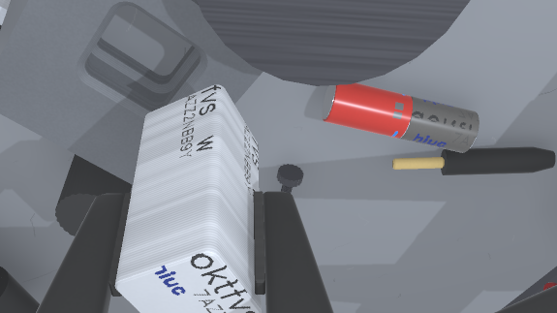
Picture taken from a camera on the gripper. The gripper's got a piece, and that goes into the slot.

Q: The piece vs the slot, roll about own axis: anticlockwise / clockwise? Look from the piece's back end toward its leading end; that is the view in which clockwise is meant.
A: clockwise
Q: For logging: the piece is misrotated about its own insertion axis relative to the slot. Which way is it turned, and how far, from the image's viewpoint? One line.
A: clockwise 27 degrees
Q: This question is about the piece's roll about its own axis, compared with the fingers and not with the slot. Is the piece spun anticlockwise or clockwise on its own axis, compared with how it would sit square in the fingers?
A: anticlockwise
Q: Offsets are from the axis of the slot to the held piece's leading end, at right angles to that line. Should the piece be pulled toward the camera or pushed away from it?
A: pulled
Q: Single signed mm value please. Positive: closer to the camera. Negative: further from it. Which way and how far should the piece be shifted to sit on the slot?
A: 2.2
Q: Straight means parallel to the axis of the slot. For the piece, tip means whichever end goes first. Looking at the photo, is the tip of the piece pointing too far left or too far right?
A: It's pointing too far left.
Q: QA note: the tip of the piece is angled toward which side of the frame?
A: Left
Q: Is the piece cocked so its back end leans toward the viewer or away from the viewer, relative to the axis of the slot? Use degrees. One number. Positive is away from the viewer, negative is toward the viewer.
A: +1
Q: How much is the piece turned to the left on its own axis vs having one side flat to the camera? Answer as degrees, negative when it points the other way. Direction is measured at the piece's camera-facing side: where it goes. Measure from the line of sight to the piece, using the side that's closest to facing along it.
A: +33
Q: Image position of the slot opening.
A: (141, 66)
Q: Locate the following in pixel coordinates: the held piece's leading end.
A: (202, 131)
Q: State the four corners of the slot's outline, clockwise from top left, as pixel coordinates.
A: (122, 3), (205, 58), (157, 120), (78, 73)
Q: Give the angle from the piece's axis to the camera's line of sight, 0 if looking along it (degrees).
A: 37°
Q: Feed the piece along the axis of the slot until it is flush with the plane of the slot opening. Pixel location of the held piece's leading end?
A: (208, 89)
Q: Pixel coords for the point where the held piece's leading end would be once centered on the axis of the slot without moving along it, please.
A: (129, 107)
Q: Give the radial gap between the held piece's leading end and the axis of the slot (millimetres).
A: 19.6 mm
